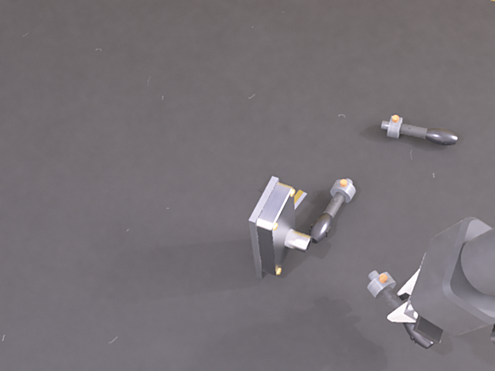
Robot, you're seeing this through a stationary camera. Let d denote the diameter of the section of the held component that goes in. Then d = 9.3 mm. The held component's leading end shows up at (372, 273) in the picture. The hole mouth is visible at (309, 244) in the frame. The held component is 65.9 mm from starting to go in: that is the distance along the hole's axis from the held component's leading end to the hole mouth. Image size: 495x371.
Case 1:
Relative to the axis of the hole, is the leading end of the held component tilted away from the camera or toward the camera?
away
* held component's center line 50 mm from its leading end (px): (405, 315)
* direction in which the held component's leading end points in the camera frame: [-0.53, -0.70, 0.48]
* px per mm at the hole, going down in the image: 1.0
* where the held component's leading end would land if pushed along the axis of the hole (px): (307, 250)
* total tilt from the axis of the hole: 33 deg
